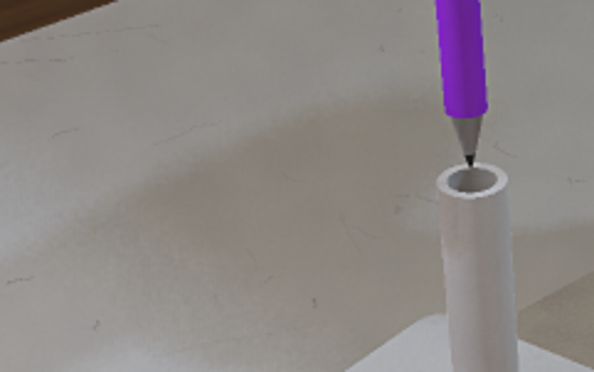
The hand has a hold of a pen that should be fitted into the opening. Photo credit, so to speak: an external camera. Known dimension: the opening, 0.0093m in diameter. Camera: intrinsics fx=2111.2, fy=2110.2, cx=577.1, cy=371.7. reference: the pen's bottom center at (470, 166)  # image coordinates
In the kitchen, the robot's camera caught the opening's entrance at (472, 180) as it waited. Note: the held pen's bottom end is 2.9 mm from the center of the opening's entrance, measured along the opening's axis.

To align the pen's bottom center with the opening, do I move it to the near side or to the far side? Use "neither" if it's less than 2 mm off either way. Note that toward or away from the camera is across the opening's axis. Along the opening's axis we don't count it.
neither

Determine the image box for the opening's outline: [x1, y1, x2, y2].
[446, 167, 497, 192]

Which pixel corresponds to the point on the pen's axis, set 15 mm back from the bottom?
(464, 90)

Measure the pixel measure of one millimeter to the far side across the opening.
2.7

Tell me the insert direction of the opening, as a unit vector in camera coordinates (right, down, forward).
[0.03, 0.82, 0.57]

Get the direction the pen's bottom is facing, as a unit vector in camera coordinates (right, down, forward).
[0.04, 0.85, 0.53]

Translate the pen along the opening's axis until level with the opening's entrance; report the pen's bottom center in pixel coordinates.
(471, 180)

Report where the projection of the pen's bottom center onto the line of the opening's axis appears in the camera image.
(471, 166)
